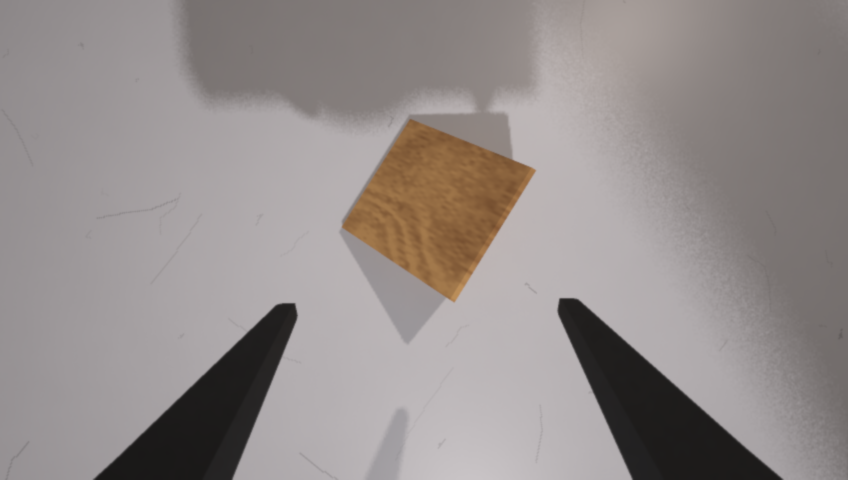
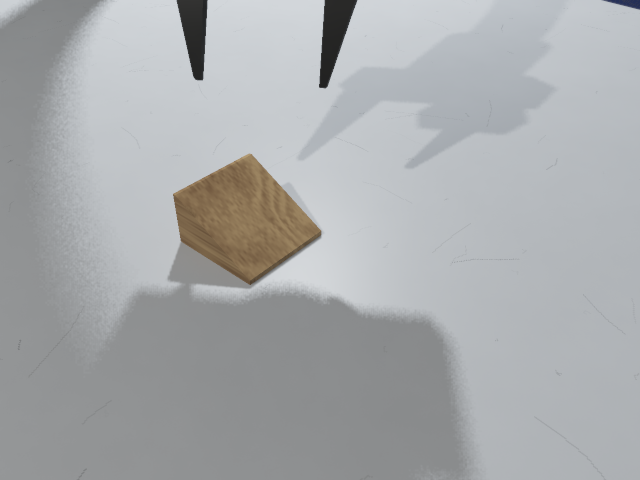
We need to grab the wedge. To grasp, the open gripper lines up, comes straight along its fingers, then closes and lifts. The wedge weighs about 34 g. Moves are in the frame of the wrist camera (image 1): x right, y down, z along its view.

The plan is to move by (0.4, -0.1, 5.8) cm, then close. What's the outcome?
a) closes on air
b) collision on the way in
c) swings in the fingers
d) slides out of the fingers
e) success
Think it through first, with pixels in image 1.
Open fingertips: (353, 279) and (517, 276)
Their height above the table: 2.0 cm
Way in: clear.
The fingers overlap it by 1.4 cm from their tips.
They meet a corner or a slope.
That's too steep for friction to hold.
Answer: d

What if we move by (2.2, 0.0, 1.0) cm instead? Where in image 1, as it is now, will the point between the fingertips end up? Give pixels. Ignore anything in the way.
(509, 300)

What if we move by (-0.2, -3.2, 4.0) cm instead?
(420, 193)

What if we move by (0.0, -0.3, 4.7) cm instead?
(426, 275)

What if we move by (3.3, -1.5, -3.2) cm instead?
(628, 245)
